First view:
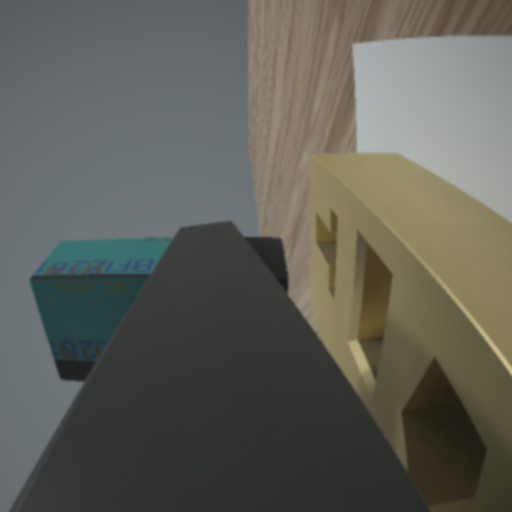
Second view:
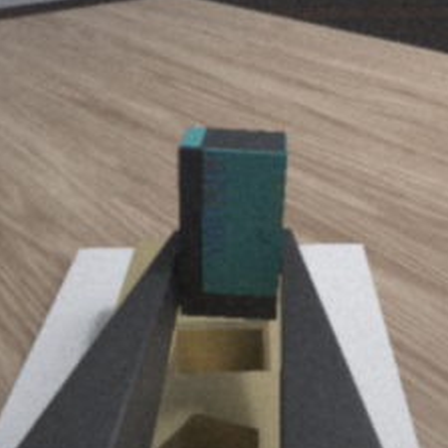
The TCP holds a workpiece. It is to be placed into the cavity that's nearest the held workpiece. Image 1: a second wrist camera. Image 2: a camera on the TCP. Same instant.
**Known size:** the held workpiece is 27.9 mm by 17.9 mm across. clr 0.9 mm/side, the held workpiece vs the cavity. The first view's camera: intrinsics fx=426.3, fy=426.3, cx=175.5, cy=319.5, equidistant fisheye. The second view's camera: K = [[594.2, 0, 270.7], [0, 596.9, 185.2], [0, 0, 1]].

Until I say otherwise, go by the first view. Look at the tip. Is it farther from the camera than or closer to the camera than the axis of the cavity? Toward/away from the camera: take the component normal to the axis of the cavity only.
closer
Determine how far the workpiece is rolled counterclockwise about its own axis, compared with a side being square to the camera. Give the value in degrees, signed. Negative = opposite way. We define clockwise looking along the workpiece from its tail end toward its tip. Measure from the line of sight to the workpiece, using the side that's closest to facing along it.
-35
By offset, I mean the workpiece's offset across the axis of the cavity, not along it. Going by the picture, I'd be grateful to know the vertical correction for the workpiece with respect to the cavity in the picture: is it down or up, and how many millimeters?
Down, 1.7 mm
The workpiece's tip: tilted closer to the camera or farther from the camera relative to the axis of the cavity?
closer
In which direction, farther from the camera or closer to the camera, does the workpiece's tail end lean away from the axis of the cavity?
farther
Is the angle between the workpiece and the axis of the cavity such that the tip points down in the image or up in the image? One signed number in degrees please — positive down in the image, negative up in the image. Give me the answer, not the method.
6
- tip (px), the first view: (282, 313)
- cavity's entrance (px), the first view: (366, 314)
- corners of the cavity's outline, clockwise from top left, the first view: (359, 239), (388, 278), (370, 389), (350, 340)
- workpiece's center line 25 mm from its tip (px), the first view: (167, 312)
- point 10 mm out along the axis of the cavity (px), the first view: (326, 317)
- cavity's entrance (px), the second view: (217, 345)
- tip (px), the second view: (230, 301)
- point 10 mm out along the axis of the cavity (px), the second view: (216, 321)
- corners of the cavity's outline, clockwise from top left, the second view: (175, 325), (263, 323), (263, 366), (167, 368)
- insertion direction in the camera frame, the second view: [0.01, 0.89, 0.46]
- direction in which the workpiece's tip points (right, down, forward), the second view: [-0.05, 0.92, 0.39]
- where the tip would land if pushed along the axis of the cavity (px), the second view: (233, 355)
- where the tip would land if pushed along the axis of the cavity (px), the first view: (375, 306)
